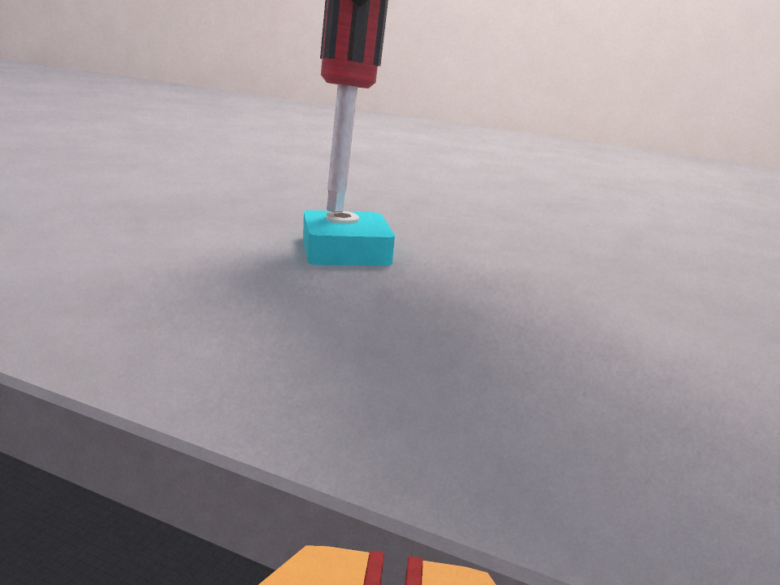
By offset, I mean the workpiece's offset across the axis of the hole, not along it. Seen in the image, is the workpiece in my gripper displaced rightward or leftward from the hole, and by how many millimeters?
Leftward, 3.9 mm
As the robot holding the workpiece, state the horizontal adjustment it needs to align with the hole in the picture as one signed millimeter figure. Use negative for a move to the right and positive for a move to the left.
-3.9 mm
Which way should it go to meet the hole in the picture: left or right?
Right
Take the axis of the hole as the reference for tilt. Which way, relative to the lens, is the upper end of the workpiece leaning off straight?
Away from the lens
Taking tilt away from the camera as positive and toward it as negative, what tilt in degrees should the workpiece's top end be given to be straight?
-6°
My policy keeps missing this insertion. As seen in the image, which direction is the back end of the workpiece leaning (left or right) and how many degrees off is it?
Right, 3 degrees
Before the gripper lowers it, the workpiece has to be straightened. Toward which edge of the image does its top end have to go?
Left
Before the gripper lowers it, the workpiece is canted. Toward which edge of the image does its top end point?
Right
